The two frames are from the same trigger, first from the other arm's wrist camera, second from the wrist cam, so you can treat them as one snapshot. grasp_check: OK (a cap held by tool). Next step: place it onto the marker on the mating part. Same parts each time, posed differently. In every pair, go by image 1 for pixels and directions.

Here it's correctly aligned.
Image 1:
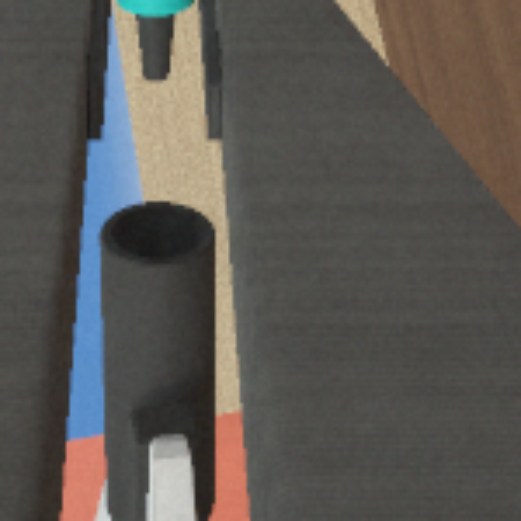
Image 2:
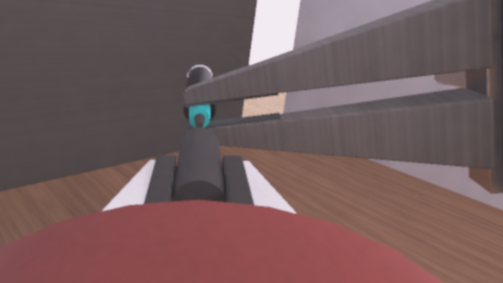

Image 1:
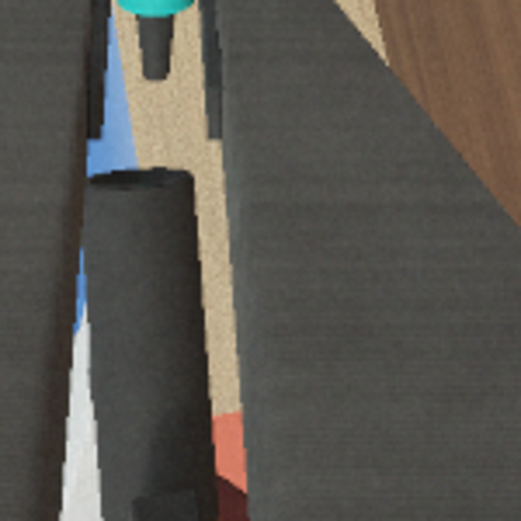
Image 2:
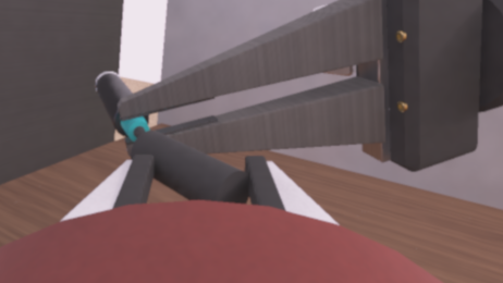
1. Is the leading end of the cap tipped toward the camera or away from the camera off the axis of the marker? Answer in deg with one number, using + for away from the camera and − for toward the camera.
21
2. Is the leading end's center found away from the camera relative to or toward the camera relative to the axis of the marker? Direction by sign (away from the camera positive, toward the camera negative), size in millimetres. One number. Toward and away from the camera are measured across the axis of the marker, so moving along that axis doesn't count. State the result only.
2.0

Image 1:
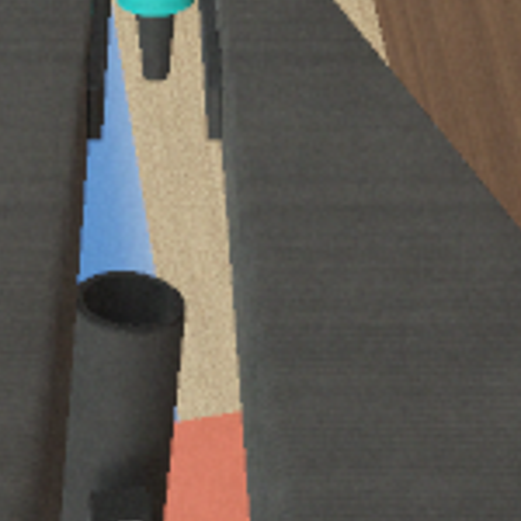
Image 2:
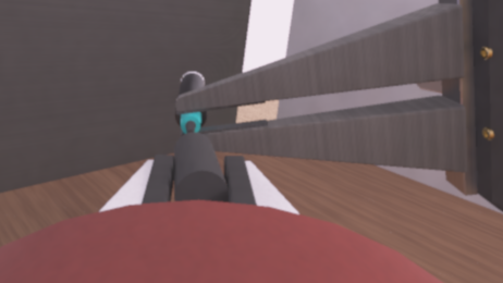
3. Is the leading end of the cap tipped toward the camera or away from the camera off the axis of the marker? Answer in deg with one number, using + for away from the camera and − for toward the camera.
4
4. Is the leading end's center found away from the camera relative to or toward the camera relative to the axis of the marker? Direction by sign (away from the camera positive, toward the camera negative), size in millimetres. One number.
-2.1

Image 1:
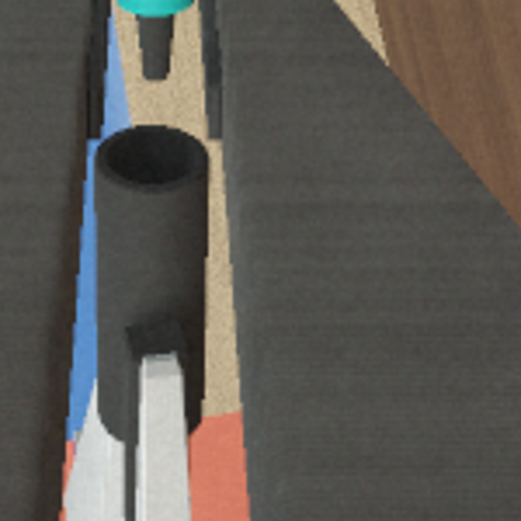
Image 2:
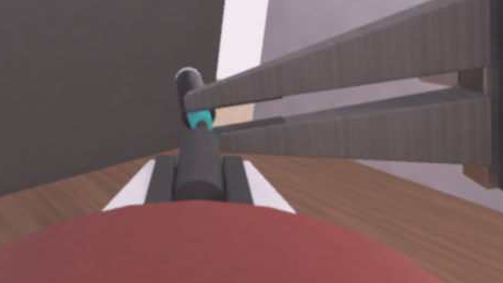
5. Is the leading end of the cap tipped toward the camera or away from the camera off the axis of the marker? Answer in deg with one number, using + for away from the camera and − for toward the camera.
-6
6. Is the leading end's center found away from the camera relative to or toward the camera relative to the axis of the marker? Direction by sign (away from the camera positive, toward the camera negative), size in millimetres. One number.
3.1

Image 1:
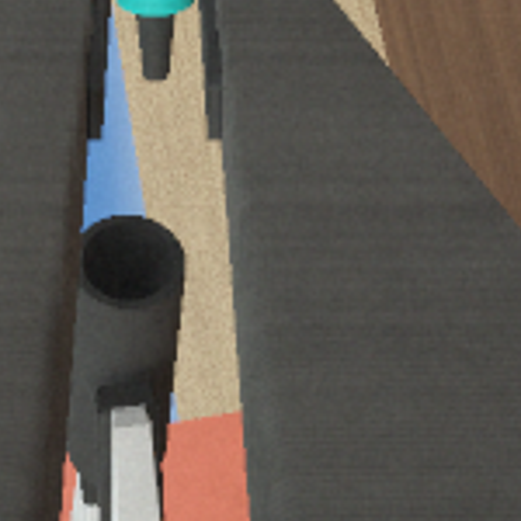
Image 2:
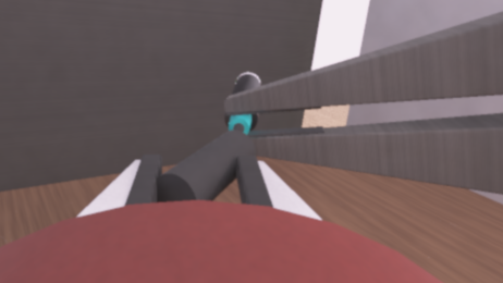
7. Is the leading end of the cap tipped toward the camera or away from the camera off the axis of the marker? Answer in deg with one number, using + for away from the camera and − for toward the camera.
-20
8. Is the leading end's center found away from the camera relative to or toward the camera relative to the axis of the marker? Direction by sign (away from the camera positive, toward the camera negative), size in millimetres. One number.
-2.2
